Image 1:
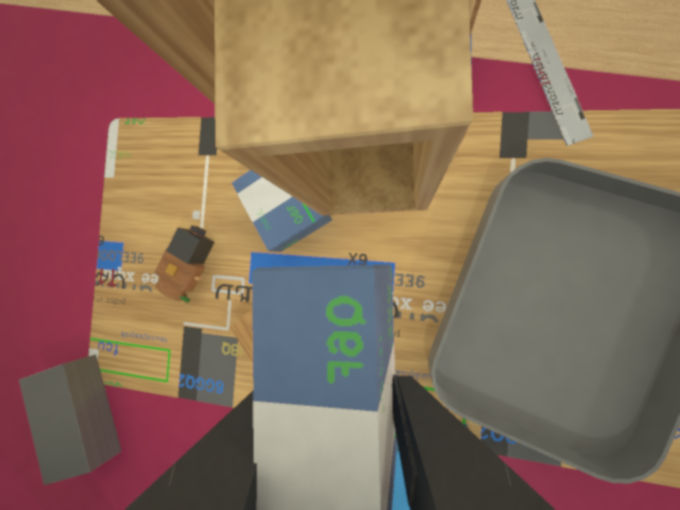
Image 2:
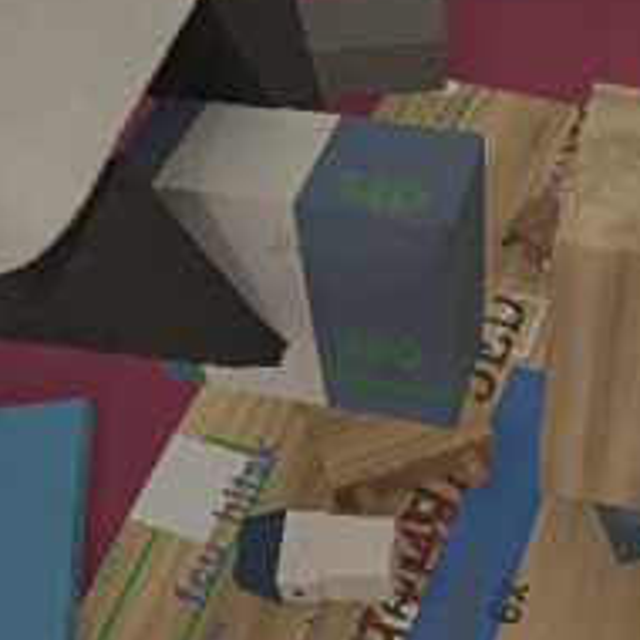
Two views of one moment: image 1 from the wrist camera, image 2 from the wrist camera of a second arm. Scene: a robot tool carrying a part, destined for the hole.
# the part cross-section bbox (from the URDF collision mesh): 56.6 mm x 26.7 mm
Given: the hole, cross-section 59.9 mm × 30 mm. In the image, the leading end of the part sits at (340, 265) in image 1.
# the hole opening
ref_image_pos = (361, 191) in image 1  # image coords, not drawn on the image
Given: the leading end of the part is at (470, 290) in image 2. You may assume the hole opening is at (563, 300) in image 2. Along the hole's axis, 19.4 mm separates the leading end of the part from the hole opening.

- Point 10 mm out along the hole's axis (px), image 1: (362, 229)
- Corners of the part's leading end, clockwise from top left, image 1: (257, 267), (370, 264), (389, 264), (325, 266)
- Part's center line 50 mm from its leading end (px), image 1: (344, 437)
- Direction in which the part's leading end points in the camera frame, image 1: [-0.02, -1.00, 0.04]
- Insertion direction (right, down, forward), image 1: [-0.02, -1.00, 0.04]
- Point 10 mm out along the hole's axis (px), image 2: (509, 291)
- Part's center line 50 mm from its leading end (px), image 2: (236, 253)
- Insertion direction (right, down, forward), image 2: [0.99, 0.17, -0.05]
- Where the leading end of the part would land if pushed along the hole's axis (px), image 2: (567, 305)
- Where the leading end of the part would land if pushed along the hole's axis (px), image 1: (339, 201)

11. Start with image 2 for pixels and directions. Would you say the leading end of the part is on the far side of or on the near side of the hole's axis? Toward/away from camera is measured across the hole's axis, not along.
Far side

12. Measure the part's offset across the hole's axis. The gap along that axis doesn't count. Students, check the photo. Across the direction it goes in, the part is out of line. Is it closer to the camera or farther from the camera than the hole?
Farther

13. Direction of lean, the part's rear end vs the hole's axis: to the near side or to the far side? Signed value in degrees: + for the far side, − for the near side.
0

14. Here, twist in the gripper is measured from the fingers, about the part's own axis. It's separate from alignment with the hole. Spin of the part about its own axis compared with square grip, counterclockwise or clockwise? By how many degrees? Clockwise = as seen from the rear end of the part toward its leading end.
Counterclockwise, 13 degrees

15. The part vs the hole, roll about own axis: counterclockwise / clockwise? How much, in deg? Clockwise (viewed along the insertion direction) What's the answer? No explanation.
Counterclockwise, 2 degrees

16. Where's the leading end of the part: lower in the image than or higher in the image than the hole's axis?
Lower

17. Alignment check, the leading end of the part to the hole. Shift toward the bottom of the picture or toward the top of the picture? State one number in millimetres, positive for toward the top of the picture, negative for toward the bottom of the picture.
+1
